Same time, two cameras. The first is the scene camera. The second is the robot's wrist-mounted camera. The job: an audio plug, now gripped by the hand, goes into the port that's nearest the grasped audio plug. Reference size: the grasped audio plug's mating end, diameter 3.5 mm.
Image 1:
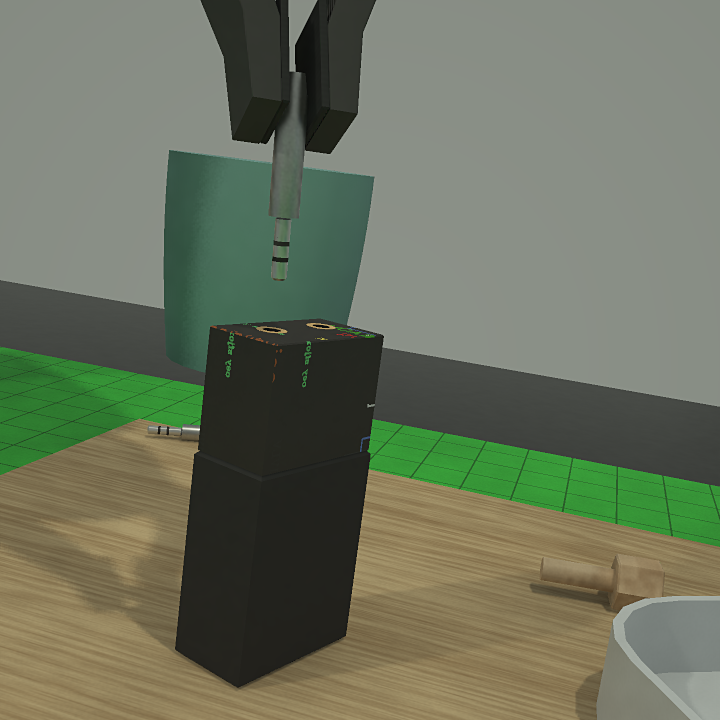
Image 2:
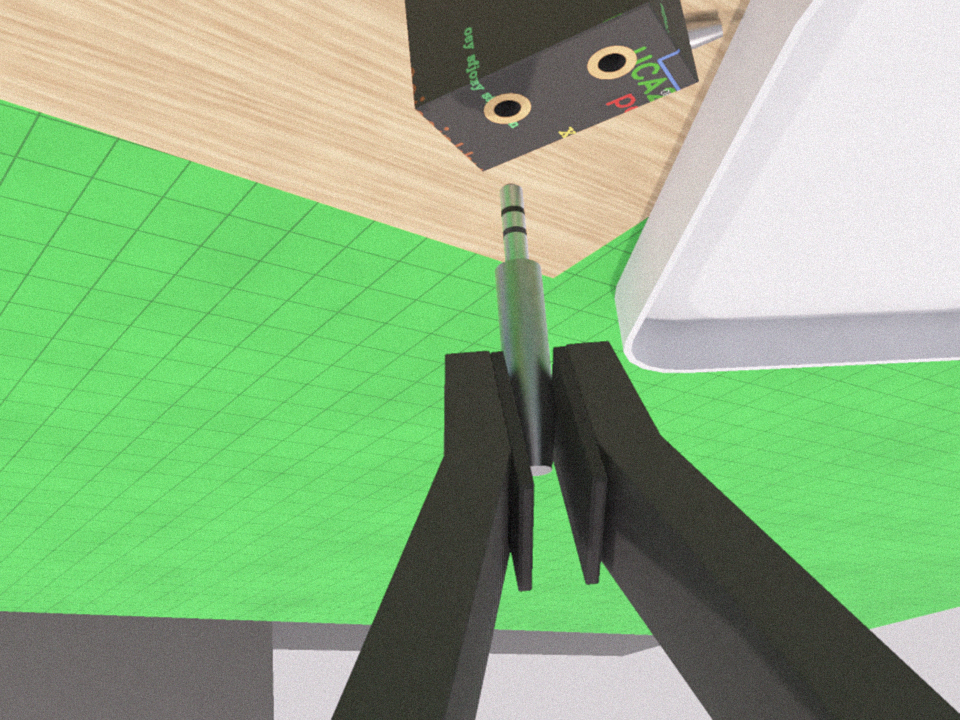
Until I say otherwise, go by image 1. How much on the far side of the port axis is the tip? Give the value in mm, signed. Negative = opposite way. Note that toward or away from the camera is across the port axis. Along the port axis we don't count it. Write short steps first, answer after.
Image 1: tip at (278, 280), port at (271, 330)
Image 2: tip at (510, 187), port at (507, 108)
Let g be the gap along the axis, d the offset away from image 1's camera, and s the offset to the right in image 1
s ≈ 0.3 mm
In image 1 it looks 11.2 mm out along the axis: 0.98 g + 0.18 d = 11.2
In image 2 it looks 11.5 mm out along the axis: 0.79 g - 0.56 d + 0.24 s = 11.5
Solving: g = 12.1 mm, d = -3.4 mm
Final answer: -3.4

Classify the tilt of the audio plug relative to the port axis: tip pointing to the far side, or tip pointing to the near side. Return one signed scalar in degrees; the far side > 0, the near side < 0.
1

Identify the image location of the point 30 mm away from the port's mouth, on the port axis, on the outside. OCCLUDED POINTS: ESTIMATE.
(286, 197)

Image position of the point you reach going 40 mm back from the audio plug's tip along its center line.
(293, 94)

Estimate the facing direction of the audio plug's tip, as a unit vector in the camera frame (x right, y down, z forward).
[-0.10, 0.97, 0.22]

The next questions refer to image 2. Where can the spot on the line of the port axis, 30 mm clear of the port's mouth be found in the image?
(531, 282)

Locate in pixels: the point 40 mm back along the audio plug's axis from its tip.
(533, 439)

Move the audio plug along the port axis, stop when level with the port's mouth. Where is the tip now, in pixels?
(501, 122)

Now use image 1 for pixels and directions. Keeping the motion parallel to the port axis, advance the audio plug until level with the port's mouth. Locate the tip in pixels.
(272, 332)
